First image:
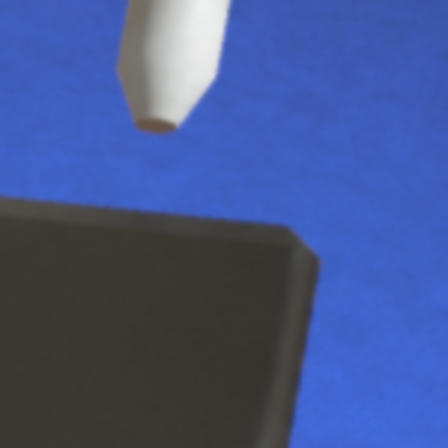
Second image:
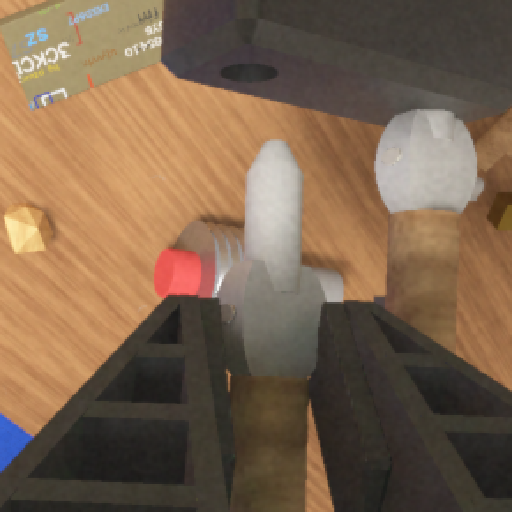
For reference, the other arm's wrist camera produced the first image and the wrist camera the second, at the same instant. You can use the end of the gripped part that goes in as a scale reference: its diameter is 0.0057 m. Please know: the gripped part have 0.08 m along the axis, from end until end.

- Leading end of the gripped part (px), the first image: (155, 126)
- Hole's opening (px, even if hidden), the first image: (178, 255)
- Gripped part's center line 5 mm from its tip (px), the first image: (170, 43)
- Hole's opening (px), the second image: (249, 73)
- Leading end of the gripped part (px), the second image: (275, 143)
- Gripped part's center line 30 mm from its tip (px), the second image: (267, 438)
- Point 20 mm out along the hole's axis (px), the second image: (239, 267)
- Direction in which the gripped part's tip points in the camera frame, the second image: [0.04, -1.00, 0.07]
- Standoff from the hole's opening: 7.1 mm
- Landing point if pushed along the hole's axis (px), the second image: (278, 74)
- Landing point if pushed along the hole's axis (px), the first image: (135, 242)

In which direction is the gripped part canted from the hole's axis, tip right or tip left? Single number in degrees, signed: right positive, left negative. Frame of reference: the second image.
-1

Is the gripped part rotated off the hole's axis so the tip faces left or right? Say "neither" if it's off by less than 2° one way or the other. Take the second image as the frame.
neither

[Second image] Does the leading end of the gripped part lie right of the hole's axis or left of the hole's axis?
Right

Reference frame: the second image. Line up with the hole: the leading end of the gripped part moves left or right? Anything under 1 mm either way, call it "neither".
Left

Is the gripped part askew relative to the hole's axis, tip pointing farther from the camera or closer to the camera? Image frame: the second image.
Farther

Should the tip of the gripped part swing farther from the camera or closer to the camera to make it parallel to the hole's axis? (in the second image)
Closer

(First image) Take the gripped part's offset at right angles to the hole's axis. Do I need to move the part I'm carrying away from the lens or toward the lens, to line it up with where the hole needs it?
I need to move it away from the lens.
